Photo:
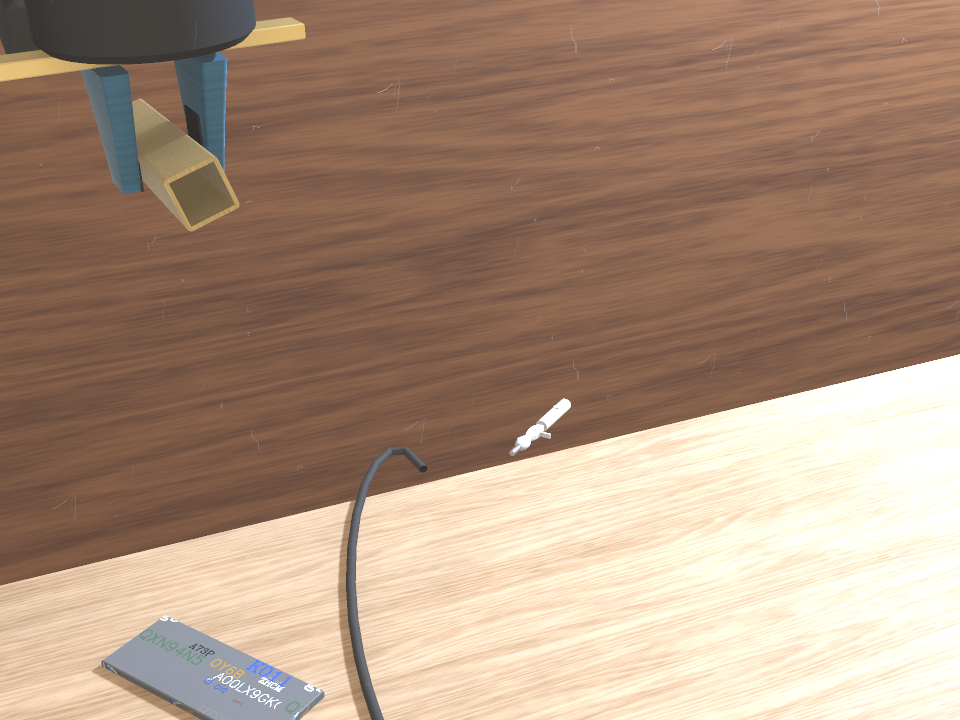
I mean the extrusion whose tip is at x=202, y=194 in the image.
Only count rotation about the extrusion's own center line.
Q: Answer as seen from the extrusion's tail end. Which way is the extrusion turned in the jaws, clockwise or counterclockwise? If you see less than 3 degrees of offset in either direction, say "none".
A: Clockwise
